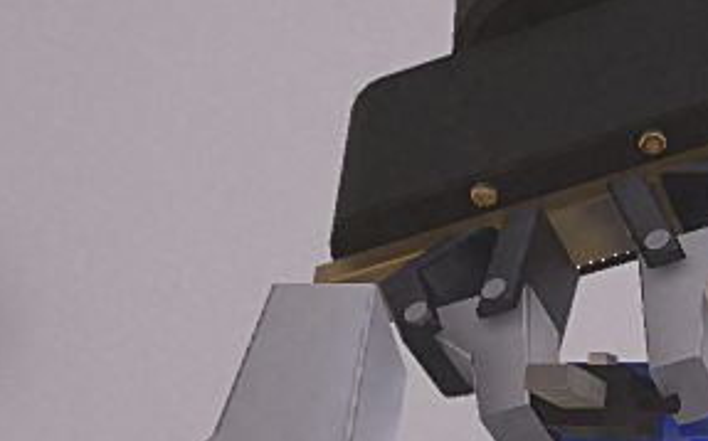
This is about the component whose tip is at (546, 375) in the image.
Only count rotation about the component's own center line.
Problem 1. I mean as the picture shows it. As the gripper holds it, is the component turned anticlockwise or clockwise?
Clockwise
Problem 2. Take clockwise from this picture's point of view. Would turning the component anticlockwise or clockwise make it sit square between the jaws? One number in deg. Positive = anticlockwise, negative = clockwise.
17
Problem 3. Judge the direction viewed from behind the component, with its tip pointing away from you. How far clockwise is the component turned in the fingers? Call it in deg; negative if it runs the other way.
-17
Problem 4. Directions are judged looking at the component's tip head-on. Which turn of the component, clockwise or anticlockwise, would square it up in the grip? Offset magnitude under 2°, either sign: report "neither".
Anticlockwise
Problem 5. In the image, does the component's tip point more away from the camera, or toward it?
Toward
